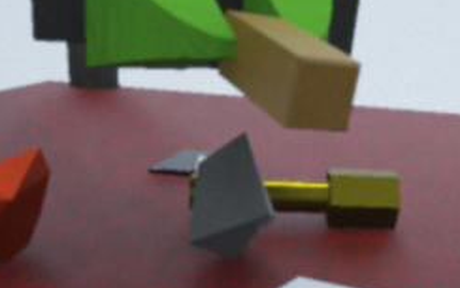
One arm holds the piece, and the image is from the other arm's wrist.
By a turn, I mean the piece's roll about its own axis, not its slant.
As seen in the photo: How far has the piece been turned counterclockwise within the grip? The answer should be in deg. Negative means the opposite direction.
-3.8
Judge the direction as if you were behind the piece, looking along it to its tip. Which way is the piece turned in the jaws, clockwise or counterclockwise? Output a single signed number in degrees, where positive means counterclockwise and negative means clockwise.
3.8
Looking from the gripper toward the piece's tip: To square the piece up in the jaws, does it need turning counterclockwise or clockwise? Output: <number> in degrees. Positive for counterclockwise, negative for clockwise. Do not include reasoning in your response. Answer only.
-3.8
